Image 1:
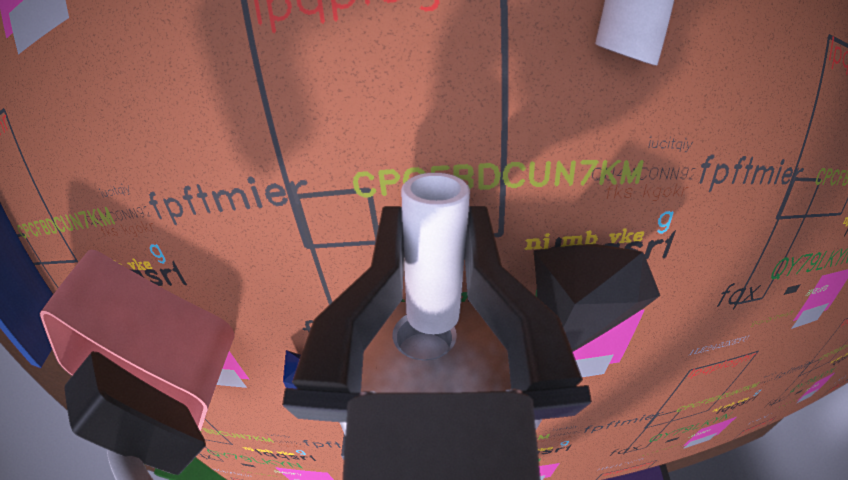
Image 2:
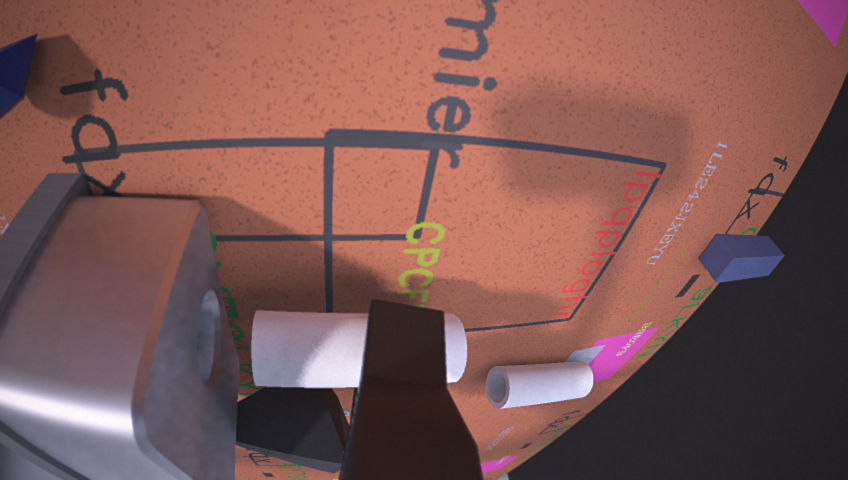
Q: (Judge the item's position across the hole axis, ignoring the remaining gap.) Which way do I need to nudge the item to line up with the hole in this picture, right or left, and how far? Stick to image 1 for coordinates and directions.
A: Left, 3.9 mm
